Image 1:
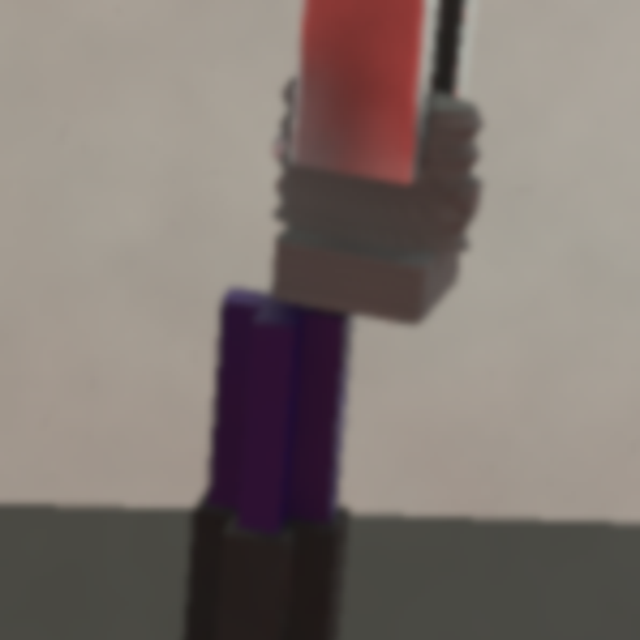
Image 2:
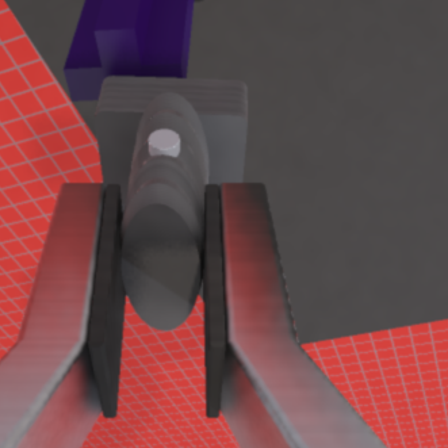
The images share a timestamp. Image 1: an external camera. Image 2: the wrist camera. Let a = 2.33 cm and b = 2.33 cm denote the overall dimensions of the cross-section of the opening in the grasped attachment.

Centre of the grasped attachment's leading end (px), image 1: [365, 289]
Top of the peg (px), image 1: [288, 302]
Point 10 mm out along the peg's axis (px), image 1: [292, 246]
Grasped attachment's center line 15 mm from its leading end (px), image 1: [373, 205]
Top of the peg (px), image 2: [124, 83]
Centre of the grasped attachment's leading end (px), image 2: [175, 134]
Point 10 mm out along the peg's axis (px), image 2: [117, 116]
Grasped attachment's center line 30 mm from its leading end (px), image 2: [163, 251]
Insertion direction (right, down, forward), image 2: [0.06, -0.75, 0.66]
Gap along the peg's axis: 1.3 mm
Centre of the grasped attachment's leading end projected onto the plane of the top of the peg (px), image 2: [176, 130]
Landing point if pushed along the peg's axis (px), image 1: [365, 296]

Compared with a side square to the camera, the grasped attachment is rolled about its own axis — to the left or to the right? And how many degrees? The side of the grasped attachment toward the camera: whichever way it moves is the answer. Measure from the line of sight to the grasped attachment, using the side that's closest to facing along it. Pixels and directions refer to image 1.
Left, 15 degrees

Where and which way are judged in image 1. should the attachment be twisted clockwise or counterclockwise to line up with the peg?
counterclockwise

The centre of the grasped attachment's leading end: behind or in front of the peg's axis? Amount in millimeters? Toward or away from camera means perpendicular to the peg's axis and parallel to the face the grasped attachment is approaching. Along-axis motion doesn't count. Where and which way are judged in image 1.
Behind, 6.1 mm

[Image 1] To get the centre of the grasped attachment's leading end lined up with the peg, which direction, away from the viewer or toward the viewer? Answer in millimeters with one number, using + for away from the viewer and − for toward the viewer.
-6.1

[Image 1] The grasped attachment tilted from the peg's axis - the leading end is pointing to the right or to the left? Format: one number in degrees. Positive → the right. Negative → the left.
0
